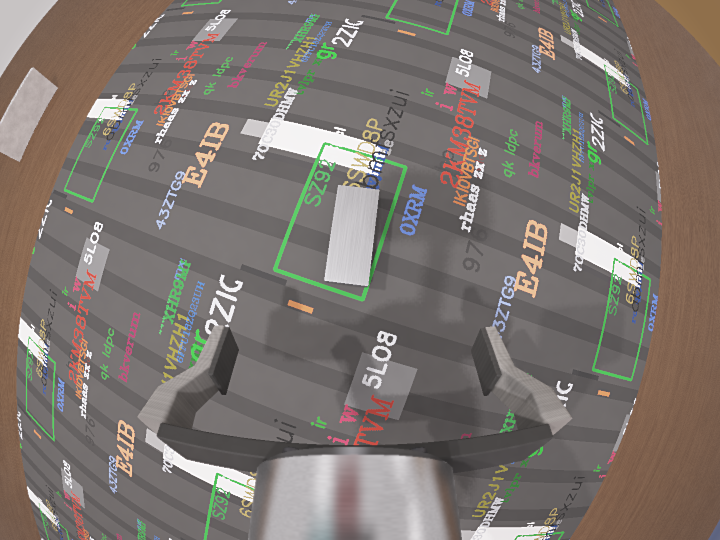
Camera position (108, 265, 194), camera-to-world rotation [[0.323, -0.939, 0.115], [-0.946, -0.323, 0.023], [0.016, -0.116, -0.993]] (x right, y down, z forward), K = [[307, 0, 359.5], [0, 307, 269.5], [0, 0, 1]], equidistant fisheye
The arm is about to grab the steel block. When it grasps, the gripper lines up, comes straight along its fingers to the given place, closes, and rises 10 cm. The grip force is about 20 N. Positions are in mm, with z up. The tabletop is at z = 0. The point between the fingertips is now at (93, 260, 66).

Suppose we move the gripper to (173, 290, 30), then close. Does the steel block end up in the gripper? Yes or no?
No
